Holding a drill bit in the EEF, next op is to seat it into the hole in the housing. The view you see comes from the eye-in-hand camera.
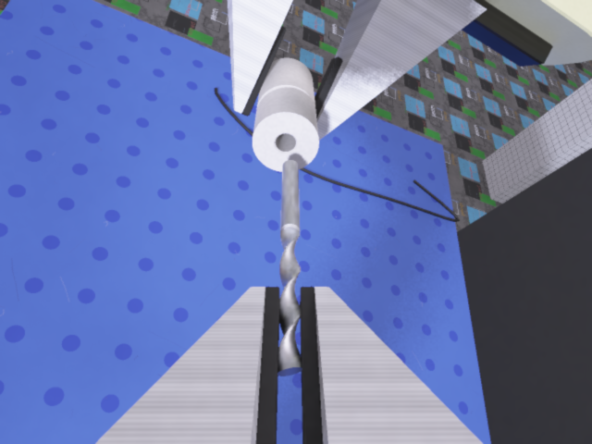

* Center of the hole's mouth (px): [285, 143]
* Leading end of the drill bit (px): [290, 166]
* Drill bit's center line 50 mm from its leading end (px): [289, 370]
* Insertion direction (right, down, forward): [-0.01, -0.62, 0.79]
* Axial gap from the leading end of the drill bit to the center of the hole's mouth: 6 mm
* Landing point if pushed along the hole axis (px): [290, 153]
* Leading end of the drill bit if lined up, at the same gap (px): [285, 155]

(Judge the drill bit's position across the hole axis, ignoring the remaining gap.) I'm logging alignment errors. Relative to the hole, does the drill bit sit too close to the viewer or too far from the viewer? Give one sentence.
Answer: It sits too far from the viewer.

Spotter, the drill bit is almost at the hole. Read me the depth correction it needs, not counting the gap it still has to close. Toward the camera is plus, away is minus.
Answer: +2 mm

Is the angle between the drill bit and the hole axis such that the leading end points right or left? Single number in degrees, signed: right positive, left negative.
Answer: 0

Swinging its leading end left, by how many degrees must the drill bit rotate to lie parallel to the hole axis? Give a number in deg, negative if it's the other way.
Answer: 0
